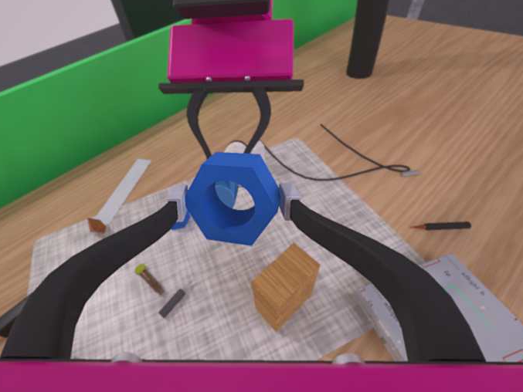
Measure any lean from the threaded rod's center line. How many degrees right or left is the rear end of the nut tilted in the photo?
7° left.
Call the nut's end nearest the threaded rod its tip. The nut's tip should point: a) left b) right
a
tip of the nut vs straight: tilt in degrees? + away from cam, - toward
-4°
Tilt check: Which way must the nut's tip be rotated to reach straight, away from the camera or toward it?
The tip must be rotated 4° away from the camera.
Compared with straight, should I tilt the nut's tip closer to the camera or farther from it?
Farther from the camera.
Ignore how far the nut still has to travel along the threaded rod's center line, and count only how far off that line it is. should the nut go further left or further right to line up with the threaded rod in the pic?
further left
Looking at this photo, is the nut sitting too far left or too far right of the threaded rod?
It's sitting too far right.
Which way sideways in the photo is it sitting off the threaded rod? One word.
right
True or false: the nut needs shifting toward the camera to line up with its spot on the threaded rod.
False
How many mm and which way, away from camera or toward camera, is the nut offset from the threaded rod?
35.1 mm toward the camera.
